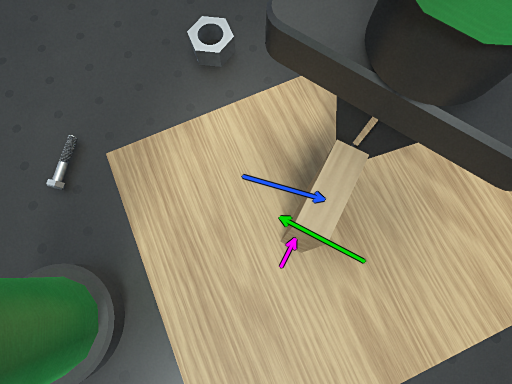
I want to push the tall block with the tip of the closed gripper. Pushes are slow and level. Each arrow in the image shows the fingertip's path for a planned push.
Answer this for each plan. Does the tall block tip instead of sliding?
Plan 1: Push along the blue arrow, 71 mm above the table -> Yes.
